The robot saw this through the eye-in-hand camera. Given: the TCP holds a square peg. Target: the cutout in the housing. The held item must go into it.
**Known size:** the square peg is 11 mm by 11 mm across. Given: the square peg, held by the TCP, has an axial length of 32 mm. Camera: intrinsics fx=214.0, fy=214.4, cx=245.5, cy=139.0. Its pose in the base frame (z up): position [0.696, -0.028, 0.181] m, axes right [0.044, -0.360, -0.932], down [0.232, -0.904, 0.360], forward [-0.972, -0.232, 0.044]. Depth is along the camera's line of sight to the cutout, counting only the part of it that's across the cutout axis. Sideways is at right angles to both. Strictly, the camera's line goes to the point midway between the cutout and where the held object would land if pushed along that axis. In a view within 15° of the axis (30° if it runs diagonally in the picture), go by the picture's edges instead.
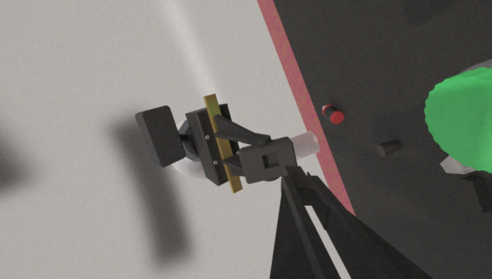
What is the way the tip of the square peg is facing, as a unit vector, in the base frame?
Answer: [-1.00, 0.00, -0.05]
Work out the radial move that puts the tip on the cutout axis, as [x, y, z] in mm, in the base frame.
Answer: [-0.5, 2.7, 10.9]
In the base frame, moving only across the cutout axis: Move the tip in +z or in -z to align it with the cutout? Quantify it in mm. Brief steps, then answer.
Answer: Move right ≈ -10.8 mm, along [0.05, 0.04, -1.00]
Move away from the camera ≈ -3.1 mm, along [0.00, -1.00, -0.04]
z: -10.8 × -1.0 + -3.1 × -0.04 = 10.9 mm
So: +z, 10.9 mm
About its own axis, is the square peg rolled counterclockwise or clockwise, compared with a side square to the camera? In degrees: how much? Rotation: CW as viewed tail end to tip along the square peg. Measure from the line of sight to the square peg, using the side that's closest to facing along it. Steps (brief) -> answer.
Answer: Across its tip, its midline runs from (283, 173) to (299, 173)
Square to the camera, that would run from (284, 176) to (299, 169)
So it's rolled about 28° clockwise
So: Clockwise, 28°
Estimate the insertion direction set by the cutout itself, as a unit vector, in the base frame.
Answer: [-1.00, 0.00, -0.05]
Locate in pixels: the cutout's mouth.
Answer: (270, 160)
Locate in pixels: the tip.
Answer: (291, 173)
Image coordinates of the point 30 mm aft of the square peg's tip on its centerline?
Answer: (303, 195)
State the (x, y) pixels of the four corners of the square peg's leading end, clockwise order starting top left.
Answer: (284, 165), (300, 165), (299, 180), (283, 180)
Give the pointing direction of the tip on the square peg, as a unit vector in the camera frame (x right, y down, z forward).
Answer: [0.00, -0.25, 0.97]
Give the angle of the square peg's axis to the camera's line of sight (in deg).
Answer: 26°
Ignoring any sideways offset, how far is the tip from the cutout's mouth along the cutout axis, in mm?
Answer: 28.6 mm
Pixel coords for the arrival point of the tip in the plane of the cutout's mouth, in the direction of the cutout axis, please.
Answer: (284, 159)
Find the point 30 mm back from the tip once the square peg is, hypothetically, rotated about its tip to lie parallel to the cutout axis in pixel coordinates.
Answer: (303, 195)
